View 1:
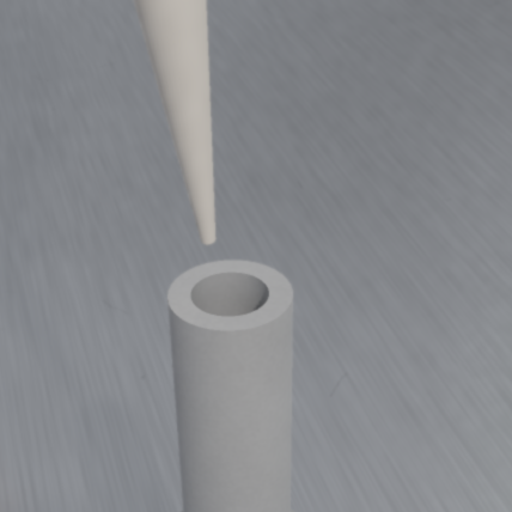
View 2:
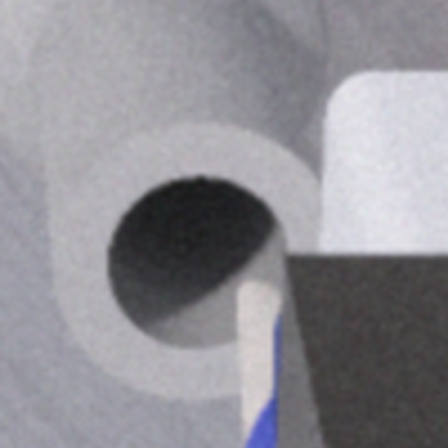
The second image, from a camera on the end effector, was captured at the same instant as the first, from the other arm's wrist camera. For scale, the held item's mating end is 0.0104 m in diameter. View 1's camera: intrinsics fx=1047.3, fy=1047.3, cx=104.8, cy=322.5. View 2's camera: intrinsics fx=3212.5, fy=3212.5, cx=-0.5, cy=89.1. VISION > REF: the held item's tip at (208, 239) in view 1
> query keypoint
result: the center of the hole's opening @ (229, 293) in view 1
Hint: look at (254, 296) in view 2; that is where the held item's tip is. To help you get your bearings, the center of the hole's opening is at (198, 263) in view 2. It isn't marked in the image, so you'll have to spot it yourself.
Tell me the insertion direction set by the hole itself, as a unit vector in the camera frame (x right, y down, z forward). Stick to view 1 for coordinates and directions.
[0.10, 0.81, 0.58]

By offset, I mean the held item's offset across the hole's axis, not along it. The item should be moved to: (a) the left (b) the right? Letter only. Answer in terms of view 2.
a

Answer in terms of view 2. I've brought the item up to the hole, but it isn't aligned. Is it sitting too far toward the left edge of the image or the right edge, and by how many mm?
The right edge, 3 mm

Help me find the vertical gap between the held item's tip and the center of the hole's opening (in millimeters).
9

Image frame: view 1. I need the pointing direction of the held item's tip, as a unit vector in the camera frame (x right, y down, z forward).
[0.19, 0.71, 0.67]

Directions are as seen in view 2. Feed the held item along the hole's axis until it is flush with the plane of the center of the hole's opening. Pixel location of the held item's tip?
(241, 250)

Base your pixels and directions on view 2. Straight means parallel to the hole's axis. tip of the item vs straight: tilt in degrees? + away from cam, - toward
+9°

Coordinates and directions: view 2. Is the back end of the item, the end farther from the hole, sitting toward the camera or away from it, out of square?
Toward the camera

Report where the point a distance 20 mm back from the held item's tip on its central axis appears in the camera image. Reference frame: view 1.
(189, 118)

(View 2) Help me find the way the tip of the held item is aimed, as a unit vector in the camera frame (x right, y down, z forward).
[-0.02, -0.10, 1.00]

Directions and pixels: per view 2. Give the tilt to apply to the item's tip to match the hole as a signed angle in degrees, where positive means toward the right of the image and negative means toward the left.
+3°

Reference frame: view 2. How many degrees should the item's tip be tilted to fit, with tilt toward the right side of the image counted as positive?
3°

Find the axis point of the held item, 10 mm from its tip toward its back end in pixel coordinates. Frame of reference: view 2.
(272, 325)

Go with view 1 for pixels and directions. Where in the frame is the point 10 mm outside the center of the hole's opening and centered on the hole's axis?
(227, 234)

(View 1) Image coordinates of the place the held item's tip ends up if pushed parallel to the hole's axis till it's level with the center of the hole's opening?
(210, 292)

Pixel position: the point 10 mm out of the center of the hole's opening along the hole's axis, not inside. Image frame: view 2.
(209, 315)

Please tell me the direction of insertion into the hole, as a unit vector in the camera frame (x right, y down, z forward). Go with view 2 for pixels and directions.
[-0.01, -0.25, 0.97]

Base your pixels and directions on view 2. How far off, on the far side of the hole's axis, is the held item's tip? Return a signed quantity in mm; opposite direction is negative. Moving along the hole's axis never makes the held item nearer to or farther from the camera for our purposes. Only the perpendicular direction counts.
0

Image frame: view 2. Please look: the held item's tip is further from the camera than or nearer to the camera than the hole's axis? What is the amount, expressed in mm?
0 mm
